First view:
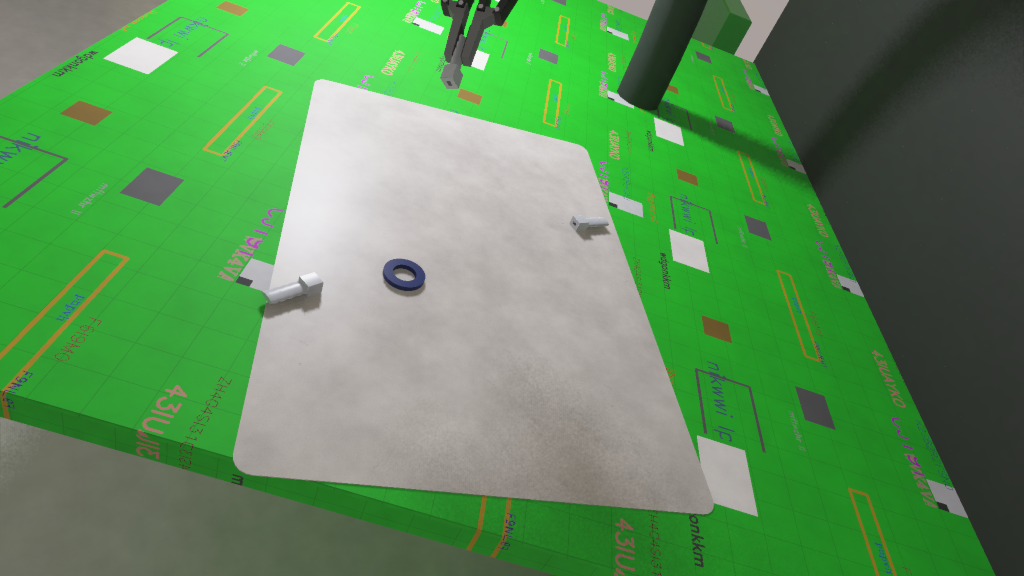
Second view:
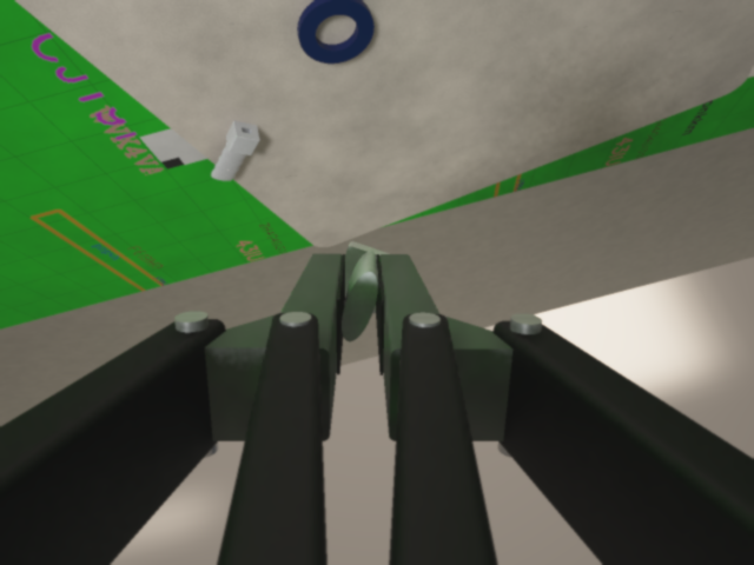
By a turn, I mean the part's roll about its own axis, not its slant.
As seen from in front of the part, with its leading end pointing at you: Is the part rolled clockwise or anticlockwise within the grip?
anticlockwise
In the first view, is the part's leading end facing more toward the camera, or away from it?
toward
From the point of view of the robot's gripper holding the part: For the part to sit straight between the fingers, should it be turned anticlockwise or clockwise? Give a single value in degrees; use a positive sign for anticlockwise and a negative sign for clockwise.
17.8
